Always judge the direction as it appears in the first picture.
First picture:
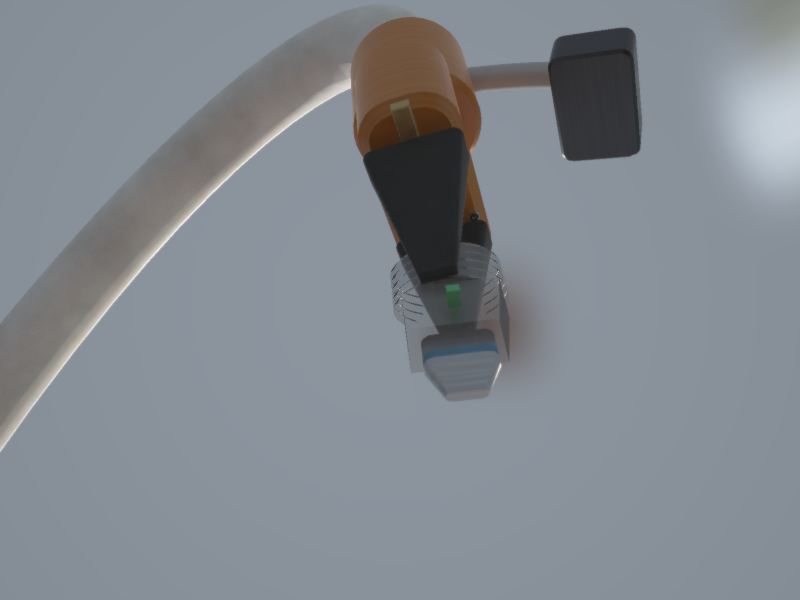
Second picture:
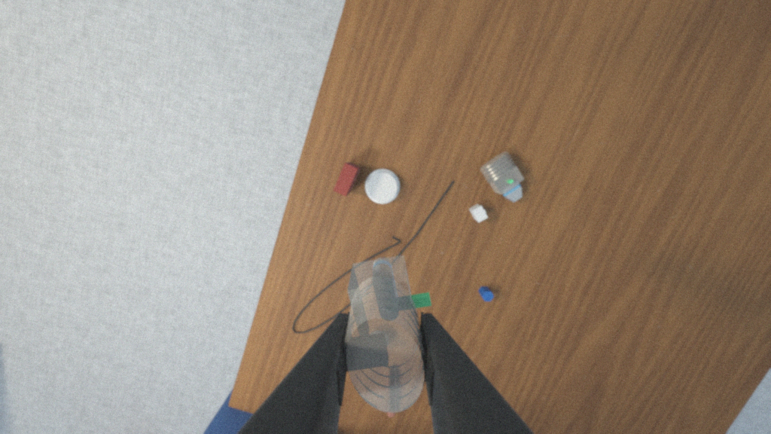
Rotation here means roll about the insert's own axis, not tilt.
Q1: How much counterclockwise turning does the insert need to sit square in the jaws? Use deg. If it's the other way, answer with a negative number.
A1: +11
